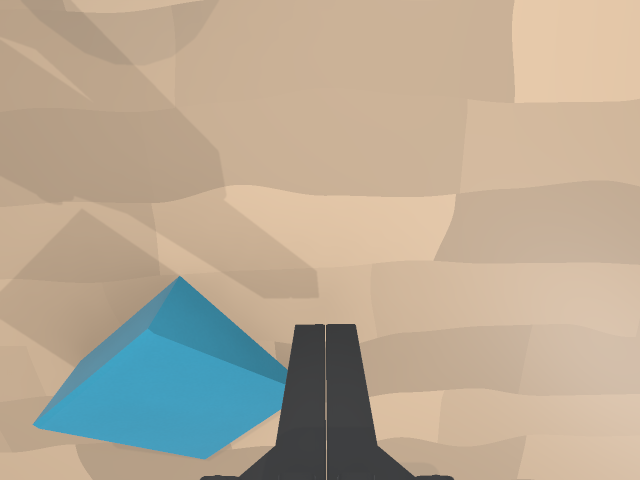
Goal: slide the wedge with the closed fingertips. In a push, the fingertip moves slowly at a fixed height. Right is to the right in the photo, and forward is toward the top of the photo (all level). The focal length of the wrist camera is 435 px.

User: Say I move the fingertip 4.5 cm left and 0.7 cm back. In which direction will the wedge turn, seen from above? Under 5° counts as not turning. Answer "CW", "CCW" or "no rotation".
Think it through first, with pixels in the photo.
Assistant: The push goes from (325, 336) to (170, 354).
In the photo, it goes mostly left.
The center of mass is at (168, 379). Projected to the push's height, it's at (165, 387).
The push's line passes above the center of mass.
Pushing left, above the center of mass, turns it counterclockwise.
Answer: CCW

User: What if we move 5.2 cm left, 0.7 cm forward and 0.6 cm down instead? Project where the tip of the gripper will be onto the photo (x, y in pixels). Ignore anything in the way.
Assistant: (148, 303)

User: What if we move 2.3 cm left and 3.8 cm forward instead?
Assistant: (235, 214)

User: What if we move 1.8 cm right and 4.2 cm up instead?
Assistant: (418, 469)

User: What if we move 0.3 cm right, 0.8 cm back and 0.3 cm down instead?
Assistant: (335, 351)

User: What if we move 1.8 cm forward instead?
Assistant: (325, 282)
